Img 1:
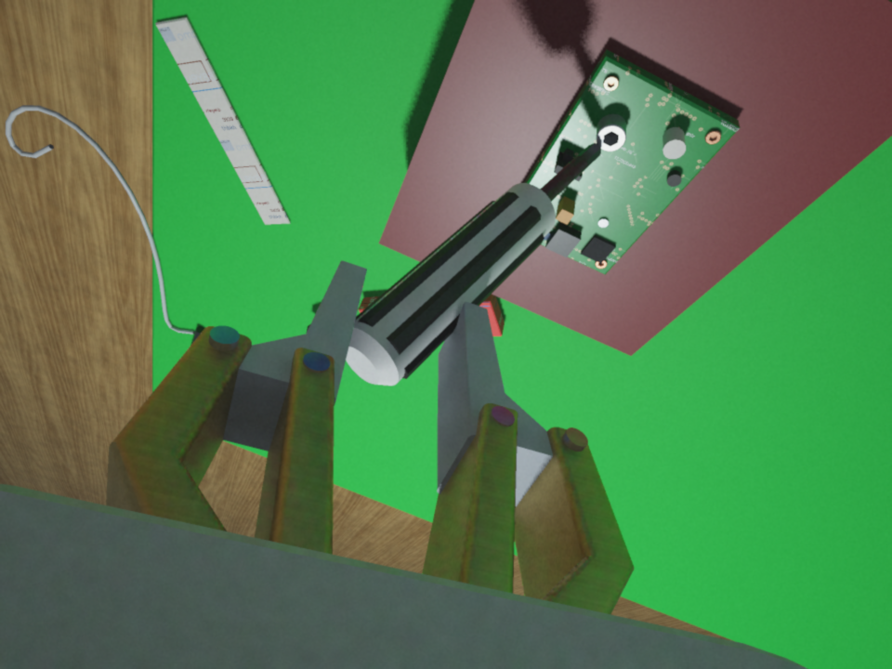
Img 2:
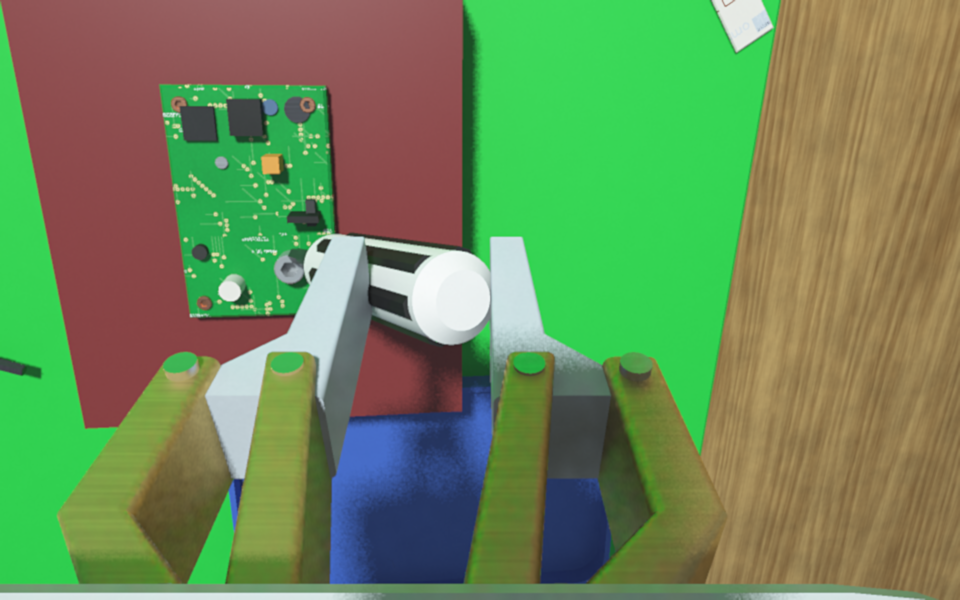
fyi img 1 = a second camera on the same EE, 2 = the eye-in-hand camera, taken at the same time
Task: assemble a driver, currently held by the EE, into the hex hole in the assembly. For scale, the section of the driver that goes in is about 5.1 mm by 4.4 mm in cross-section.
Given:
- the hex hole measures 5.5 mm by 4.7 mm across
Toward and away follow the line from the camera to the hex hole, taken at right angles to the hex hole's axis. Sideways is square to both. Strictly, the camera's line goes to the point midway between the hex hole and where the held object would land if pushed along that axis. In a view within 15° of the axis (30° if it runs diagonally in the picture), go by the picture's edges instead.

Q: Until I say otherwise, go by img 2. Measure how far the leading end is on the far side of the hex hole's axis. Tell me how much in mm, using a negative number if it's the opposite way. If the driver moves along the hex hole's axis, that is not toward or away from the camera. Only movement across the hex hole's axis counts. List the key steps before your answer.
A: Img 2: leading end at (295, 255), hex hole at (289, 269)
Img 1: leading end at (595, 149), hex hole at (610, 138)
Let g be the gap along the axis, d the offset away from img 2's camera, and s the offset to the right in img 2
s ≈ -0.3 mm
In img 2 it looks -4.9 mm out along the axis: 0.31 g + 0.95 d = -4.9
In img 1 it looks 3.1 mm out along the axis: 0.49 g - 0.42 d - 0.76 s = 3.1
Solving: g = 1.1 mm, d = -5.5 mm
So: -5.5
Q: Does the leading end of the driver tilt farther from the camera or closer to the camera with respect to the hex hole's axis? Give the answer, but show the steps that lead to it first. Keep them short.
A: Leading end at (295, 255)
50 mm back along its center line: (348, 269)
If it were straight, that would be at (267, 308)
The difference has a component of 64.8 px closer to the camera
At about 3.86 px/mm, that's 64.8 / 3.86 = 16.8 mm
Its tail end leans asin(16.8 / 50) = 20° that way, so its leading end points farther from the camera
So: Farther
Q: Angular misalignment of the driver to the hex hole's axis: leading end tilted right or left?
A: Left
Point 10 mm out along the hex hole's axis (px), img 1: (610, 155)
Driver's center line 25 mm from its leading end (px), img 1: (555, 185)
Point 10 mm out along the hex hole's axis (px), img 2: (284, 279)
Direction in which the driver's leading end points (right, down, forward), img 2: [-0.50, -0.13, 0.86]
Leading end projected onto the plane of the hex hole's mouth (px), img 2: (296, 254)
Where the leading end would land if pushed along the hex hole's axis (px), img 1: (595, 147)
